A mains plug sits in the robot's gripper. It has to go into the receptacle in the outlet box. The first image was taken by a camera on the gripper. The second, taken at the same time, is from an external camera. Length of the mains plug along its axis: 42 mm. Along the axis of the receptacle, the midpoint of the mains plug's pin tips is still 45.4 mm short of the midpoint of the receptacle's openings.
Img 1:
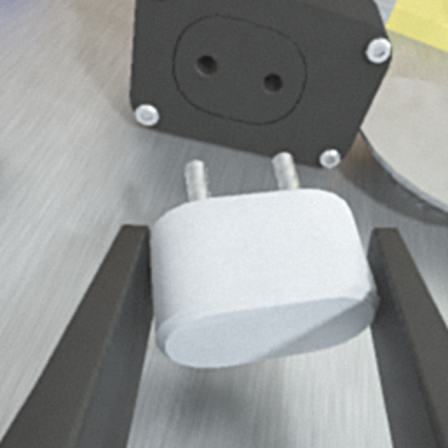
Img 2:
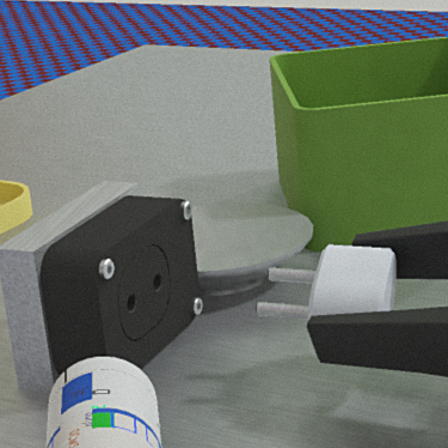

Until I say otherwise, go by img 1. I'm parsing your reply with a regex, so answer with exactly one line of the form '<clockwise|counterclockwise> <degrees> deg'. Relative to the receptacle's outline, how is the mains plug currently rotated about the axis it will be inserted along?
counterclockwise 14.4 deg
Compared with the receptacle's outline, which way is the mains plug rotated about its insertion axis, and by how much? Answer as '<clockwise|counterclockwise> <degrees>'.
counterclockwise 14.4
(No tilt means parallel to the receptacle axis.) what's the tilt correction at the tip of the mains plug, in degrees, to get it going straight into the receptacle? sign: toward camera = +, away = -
-5.5°
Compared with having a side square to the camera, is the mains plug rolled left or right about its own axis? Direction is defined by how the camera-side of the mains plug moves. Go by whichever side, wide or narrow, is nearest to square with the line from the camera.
right
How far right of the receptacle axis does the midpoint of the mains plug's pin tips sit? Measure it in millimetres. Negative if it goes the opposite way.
1
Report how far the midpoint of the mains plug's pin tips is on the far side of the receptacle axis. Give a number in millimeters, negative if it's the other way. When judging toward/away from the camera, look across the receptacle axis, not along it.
-5
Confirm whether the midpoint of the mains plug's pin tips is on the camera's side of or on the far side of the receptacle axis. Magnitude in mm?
camera's side, 5 mm
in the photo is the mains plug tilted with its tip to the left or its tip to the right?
left
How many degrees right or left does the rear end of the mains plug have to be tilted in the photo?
10.0° left.
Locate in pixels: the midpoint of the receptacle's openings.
(240, 75)
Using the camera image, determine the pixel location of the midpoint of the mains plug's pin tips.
(239, 162)
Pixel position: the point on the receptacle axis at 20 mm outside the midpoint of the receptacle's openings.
(237, 114)
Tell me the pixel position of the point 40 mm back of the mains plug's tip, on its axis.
(271, 322)
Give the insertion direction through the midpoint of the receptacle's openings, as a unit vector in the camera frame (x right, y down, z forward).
[-0.05, -0.77, 0.64]
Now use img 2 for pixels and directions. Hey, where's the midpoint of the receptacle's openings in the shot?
(145, 292)
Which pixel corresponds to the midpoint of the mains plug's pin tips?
(262, 291)
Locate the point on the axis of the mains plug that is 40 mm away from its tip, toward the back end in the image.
(381, 299)
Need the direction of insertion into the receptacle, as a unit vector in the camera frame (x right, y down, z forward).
[-0.92, -0.08, 0.39]
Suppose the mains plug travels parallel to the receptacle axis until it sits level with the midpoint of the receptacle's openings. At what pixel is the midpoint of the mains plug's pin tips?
(143, 280)
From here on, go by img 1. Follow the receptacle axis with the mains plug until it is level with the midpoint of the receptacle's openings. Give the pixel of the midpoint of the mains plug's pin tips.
(244, 60)
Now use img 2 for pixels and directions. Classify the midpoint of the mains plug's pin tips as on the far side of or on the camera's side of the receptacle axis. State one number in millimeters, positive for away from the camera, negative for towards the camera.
-2
